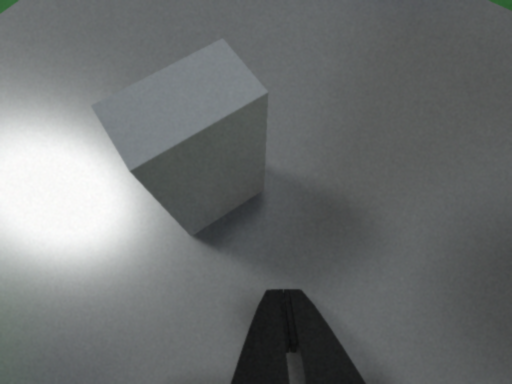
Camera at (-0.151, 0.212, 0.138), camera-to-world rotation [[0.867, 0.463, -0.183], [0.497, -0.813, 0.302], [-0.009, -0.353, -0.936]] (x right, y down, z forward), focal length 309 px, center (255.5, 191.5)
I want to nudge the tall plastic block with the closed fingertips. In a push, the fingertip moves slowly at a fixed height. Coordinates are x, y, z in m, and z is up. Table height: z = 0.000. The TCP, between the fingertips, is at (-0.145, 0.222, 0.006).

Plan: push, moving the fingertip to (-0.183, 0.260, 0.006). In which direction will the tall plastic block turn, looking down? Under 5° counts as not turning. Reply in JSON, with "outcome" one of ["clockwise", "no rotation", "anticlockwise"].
{"outcome": "anticlockwise"}
